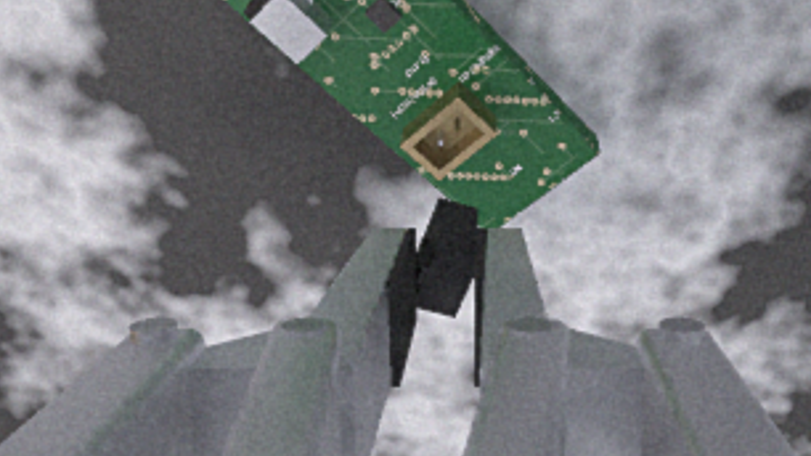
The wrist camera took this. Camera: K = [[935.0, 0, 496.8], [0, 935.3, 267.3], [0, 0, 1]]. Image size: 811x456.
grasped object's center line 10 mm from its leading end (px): [446, 266]
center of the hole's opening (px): [448, 140]
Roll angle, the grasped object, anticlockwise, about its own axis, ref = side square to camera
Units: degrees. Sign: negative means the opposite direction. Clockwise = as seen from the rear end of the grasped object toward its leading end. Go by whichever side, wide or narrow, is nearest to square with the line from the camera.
-18
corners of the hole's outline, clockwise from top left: [412, 146], [457, 108], [484, 134], [439, 171]
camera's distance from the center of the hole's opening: 17.7 cm
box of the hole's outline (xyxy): [412, 108, 484, 171]
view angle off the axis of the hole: 30°
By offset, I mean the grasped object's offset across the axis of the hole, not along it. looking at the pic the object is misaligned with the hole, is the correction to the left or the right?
to the left
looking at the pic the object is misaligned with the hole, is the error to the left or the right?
to the right
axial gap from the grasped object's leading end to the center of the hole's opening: 26.4 mm
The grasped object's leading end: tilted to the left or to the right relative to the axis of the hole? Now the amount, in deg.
left, 2°
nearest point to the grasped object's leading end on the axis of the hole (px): [441, 220]
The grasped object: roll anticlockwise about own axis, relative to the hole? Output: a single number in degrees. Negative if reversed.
+27
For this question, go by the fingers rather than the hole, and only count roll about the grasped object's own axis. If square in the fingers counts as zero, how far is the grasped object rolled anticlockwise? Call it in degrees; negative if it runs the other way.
-21
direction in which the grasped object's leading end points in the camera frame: [-0.03, -0.64, 0.77]
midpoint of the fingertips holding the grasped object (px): [447, 273]
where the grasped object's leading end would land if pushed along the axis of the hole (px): [453, 147]
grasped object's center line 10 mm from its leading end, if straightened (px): [444, 264]
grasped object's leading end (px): [447, 227]
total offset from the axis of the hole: 1.7 mm
